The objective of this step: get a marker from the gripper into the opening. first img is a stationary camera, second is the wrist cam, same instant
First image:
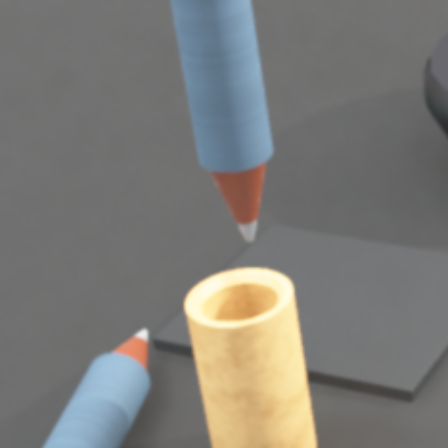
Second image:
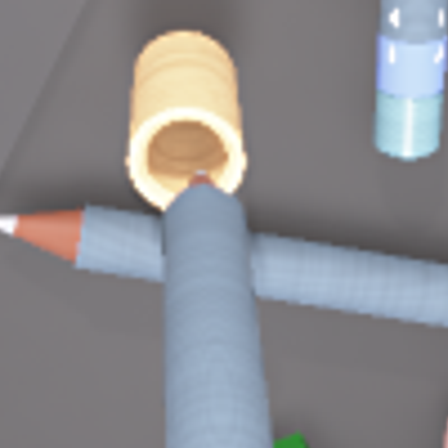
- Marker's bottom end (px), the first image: (249, 239)
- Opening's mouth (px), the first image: (239, 297)
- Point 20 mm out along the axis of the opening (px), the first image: (224, 213)
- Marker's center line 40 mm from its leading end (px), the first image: (220, 59)
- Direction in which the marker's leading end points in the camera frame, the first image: [0.07, 0.87, 0.48]
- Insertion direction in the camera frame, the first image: [0.08, 0.88, 0.47]
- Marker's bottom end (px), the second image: (200, 173)
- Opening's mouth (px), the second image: (186, 161)
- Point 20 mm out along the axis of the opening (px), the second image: (187, 208)
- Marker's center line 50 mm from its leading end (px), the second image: (210, 313)
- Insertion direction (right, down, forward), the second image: [-0.08, -0.55, 0.83]
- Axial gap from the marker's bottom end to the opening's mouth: 1.5 cm
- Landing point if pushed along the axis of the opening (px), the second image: (199, 140)
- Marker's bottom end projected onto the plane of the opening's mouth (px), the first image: (260, 301)
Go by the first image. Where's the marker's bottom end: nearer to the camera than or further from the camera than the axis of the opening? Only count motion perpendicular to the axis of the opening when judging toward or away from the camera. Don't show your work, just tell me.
Nearer
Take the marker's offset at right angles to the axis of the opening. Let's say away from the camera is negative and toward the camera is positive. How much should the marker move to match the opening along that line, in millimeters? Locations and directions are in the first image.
-3 mm
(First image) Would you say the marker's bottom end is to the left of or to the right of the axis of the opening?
Right
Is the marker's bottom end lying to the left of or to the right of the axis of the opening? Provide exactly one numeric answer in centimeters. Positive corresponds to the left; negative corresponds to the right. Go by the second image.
-0.3
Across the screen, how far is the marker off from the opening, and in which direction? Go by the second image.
3 mm to the right
